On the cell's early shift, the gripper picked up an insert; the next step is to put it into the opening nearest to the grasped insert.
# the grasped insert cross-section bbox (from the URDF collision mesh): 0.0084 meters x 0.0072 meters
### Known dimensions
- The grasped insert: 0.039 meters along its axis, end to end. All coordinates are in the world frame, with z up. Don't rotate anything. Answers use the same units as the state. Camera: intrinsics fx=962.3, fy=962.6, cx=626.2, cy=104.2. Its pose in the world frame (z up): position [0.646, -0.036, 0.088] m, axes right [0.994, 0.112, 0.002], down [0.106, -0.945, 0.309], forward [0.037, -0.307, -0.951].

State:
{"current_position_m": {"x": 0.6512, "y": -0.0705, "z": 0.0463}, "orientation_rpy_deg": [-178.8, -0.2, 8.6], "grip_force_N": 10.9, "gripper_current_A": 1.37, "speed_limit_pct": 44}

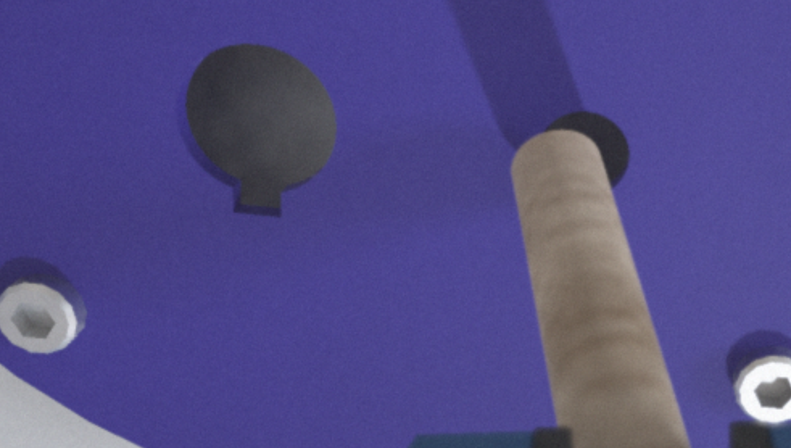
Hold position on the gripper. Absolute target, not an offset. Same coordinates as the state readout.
{"x": 0.6512, "y": -0.0705, "z": 0.0463}
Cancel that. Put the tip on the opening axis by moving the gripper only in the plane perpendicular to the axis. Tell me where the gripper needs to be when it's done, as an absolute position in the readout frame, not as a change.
{"x": 0.6533, "y": -0.0706, "z": 0.0463}
